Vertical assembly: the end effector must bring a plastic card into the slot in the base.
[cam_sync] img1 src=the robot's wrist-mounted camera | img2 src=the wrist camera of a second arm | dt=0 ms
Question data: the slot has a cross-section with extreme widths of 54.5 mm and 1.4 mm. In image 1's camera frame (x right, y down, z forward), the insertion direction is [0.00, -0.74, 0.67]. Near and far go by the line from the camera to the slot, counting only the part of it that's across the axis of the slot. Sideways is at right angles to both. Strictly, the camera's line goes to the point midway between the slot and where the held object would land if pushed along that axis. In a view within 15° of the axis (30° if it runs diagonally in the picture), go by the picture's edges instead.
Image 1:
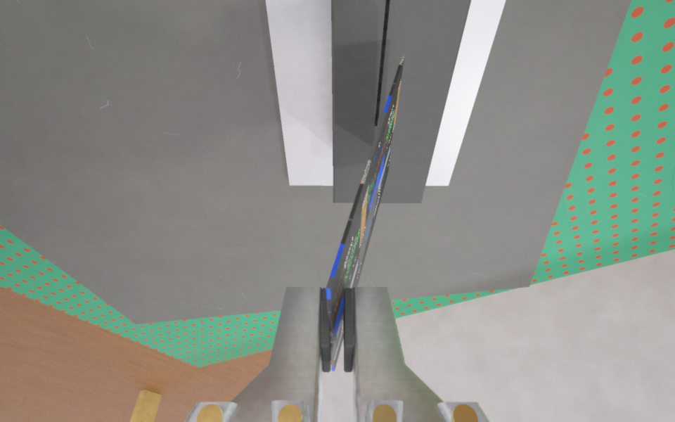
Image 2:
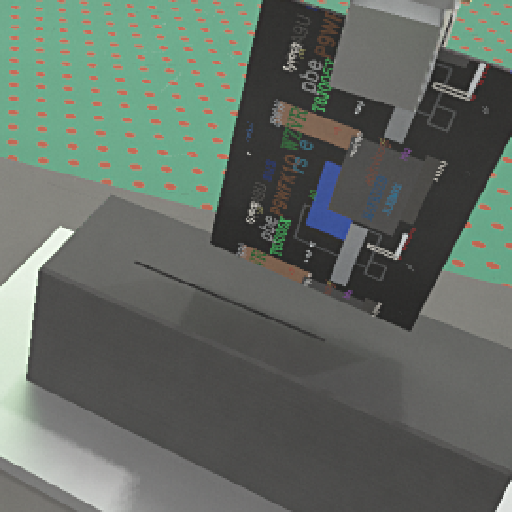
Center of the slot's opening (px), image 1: (382, 63)
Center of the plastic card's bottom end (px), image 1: (394, 122)
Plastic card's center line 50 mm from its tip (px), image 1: (364, 224)
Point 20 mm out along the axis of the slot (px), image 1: (386, 92)
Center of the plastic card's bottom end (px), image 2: (306, 285)
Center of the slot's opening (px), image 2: (225, 299)
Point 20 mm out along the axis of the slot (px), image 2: (240, 240)
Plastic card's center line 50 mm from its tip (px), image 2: (351, 155)
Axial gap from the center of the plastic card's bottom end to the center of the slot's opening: 10.4 mm
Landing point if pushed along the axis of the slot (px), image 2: (297, 315)
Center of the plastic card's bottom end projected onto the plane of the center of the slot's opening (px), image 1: (391, 107)
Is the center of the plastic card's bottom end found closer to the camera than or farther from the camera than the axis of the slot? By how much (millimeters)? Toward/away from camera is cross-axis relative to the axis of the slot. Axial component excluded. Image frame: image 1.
Farther, 19.0 mm
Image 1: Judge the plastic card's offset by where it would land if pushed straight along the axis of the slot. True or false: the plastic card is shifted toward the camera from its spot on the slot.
False
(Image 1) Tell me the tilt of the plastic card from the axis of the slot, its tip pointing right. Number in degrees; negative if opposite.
16
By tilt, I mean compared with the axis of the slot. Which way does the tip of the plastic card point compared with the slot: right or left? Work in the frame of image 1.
Right
